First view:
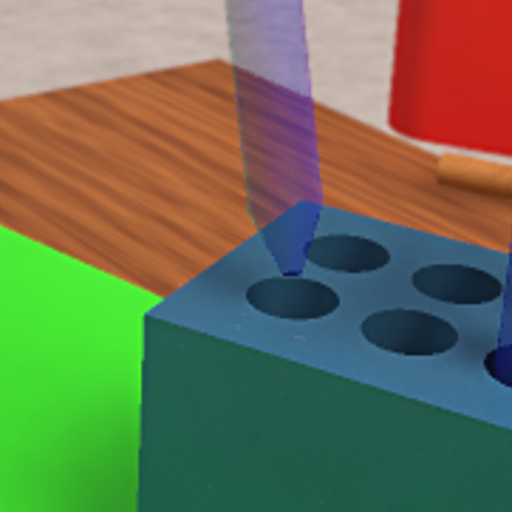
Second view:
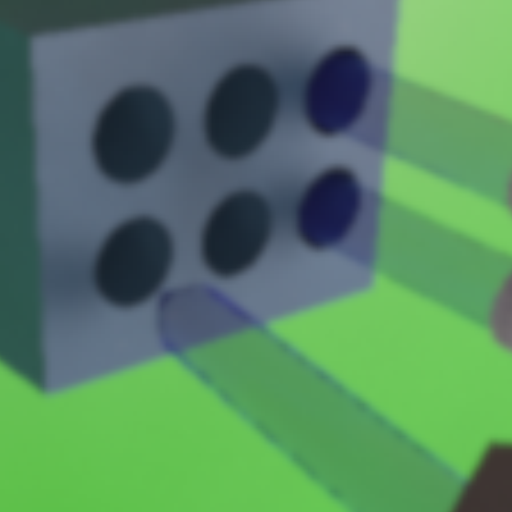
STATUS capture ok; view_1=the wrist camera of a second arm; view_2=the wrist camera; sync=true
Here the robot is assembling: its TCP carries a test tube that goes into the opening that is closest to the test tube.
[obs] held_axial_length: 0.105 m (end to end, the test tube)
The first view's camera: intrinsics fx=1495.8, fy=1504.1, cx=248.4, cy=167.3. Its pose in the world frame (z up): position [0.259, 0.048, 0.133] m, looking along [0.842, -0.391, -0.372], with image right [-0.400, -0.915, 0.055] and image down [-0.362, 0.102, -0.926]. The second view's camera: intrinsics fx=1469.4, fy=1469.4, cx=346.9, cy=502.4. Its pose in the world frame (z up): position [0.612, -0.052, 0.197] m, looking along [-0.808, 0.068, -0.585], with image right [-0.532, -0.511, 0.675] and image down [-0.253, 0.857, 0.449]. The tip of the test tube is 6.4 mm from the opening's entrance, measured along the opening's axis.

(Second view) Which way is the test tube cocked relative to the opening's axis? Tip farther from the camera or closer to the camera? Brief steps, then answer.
If it were straight, the test tube would be seen about 44° from end-on
It's seen about 30° from end-on
Its rear end leans 44 - 30 = 14° closer to the camera, so its tip points farther from the camera
Final answer: Farther
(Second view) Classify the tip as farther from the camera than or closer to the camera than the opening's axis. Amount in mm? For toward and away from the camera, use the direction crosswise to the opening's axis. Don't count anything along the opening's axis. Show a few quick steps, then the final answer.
The second view: tip at [167, 299], opening at [134, 262]
The first view: tip at [292, 274], opening at [292, 297]
Let g be the gap along the axis, d the offset away from the second view's camera, and s the offset downward in the second view
s ≈ 2.4 mm
In the second view it looks 7.2 mm out along the axis: 0.67 g + 0.74 d - 0.01 s = 7.2
In the first view it looks 3.7 mm out along the axis: 0.89 g - 0.4 d - 0.2 s = 3.7
Solving: g = 6.5 mm, d = 3.9 mm
Final answer: 3.9 mm farther
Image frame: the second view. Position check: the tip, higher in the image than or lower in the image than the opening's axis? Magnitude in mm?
2.4 mm lower
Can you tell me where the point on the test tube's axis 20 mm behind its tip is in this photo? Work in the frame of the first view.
[279, 149]
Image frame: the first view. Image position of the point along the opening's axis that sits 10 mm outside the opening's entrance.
[297, 241]
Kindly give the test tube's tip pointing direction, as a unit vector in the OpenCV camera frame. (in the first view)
[0.11, 0.98, 0.17]
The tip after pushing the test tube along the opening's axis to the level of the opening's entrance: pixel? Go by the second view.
[143, 285]
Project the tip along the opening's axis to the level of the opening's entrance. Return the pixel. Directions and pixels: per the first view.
[289, 310]
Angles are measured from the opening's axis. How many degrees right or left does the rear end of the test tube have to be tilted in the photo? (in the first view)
10° right.
